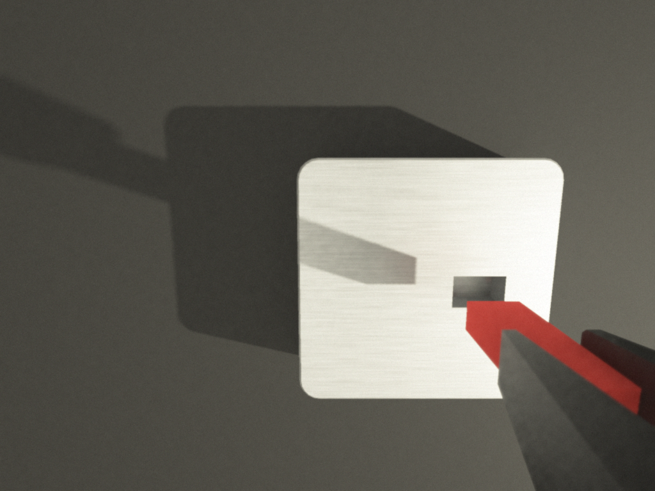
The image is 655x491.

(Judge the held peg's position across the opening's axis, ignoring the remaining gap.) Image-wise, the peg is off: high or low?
Low

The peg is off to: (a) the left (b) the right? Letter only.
a
